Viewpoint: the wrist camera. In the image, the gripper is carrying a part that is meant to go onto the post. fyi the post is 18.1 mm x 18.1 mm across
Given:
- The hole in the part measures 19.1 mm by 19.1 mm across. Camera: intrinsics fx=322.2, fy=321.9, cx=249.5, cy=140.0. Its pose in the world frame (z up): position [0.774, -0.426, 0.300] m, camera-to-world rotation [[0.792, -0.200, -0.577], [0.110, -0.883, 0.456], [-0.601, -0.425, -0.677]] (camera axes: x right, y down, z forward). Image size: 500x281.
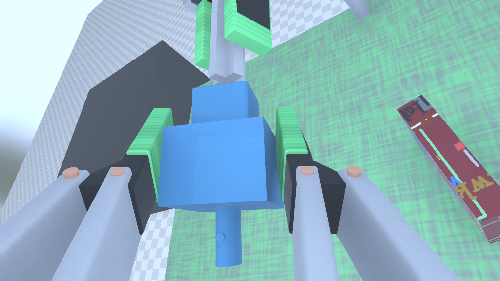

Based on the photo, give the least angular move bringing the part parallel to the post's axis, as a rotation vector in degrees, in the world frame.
[-3, 0, 1]
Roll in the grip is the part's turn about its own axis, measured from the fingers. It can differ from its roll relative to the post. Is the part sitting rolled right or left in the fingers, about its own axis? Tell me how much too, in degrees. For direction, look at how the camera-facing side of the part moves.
13.4 deg left
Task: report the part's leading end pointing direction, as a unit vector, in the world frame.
[0.01, 0.97, 0.24]
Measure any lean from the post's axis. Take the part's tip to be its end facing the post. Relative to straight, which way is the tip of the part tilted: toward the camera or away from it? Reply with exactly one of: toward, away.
toward
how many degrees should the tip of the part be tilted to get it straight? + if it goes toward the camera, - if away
-2.7°
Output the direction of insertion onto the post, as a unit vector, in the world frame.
[0.00, 0.98, 0.19]
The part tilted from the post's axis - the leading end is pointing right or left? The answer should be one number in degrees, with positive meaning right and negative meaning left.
-1.7
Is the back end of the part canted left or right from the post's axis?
Right
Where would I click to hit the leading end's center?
(227, 95)
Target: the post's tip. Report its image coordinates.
(227, 81)
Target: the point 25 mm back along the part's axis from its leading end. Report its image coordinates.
(227, 144)
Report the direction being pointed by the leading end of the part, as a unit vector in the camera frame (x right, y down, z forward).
[-0.03, -0.96, 0.27]
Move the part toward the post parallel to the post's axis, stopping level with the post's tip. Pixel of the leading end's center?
(227, 81)
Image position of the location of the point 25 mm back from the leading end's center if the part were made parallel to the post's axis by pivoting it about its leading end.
(226, 143)
